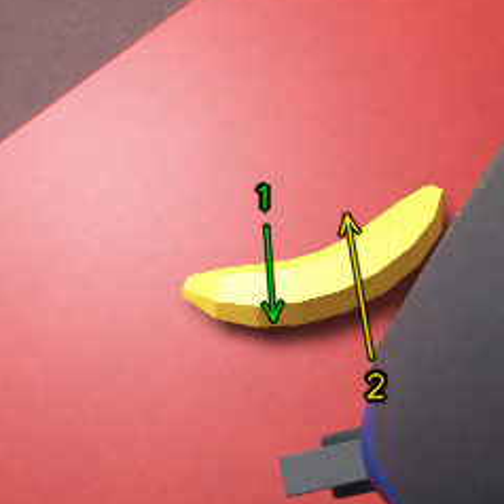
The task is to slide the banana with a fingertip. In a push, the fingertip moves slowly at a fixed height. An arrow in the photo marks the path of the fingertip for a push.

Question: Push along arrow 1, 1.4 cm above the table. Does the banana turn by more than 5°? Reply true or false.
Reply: true

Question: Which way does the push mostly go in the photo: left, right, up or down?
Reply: down

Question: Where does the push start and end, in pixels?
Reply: From (266, 226) to (273, 320)
